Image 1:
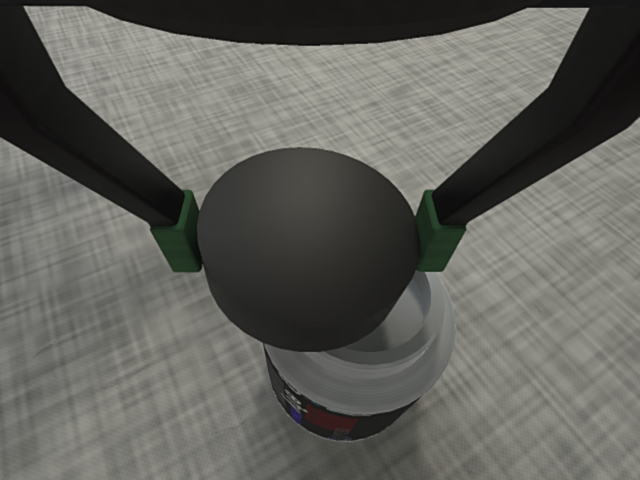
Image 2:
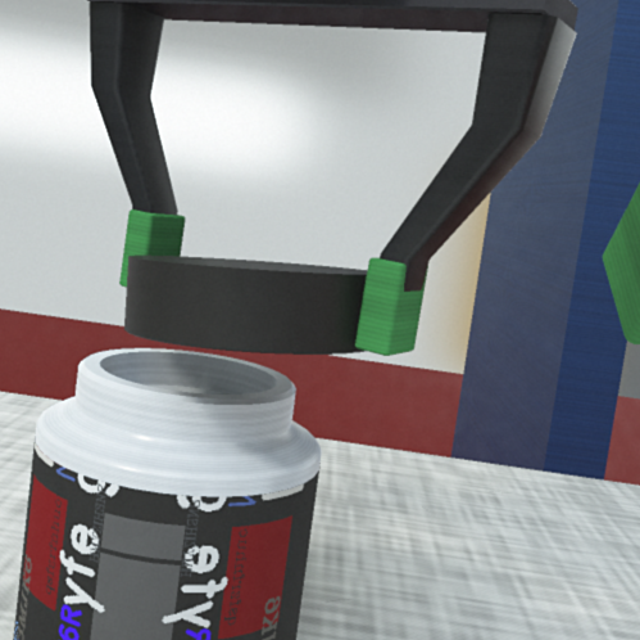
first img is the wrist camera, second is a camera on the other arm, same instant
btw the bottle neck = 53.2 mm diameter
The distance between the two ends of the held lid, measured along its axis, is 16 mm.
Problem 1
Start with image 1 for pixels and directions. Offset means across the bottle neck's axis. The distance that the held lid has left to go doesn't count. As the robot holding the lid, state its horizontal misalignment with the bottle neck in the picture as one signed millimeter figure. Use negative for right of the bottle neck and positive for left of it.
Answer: +19.1 mm
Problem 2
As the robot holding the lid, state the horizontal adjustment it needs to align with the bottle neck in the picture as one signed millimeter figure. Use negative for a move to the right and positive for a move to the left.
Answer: -19.1 mm
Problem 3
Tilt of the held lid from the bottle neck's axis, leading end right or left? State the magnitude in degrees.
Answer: Left, 4.5°
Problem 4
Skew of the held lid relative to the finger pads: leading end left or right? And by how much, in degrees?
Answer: Left, 6.1°
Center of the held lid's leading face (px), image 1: (305, 256)
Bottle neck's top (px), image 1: (363, 285)
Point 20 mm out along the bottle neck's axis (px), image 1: (373, 251)
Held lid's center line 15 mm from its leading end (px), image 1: (311, 225)
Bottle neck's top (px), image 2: (189, 371)
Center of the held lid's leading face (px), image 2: (252, 335)
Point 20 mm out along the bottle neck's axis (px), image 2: (199, 290)
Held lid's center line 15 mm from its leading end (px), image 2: (256, 270)
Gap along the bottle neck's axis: 1.29 cm
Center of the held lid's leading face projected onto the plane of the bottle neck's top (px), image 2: (245, 390)
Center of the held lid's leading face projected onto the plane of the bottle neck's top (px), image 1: (305, 277)
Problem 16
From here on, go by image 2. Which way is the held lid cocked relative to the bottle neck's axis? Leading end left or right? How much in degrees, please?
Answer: Right, 3.4°
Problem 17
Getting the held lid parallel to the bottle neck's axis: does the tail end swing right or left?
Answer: Right
